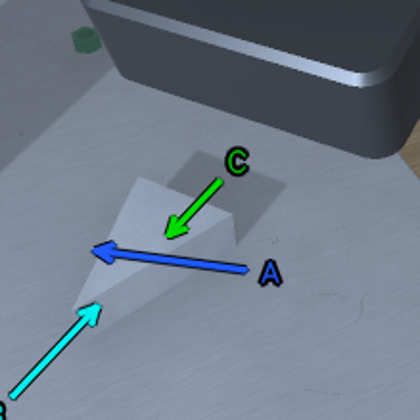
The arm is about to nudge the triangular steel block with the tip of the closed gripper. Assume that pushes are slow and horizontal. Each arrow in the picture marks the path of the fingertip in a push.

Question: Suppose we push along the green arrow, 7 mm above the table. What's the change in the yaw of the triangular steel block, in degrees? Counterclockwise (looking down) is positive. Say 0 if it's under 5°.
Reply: 0
